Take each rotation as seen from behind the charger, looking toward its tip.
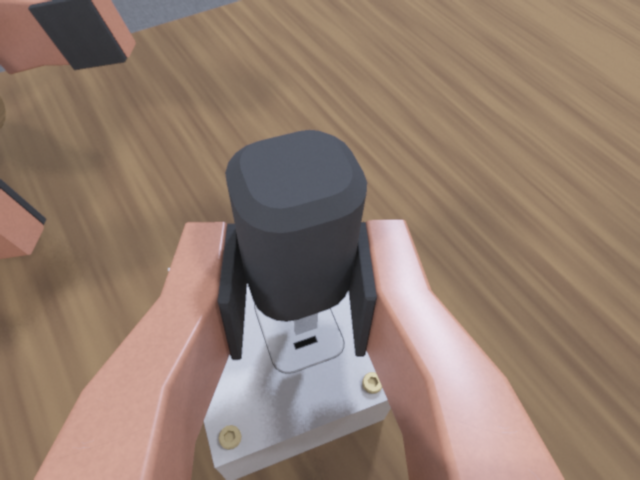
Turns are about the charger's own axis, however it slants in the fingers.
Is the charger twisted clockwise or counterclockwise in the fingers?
counterclockwise

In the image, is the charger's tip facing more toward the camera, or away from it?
away
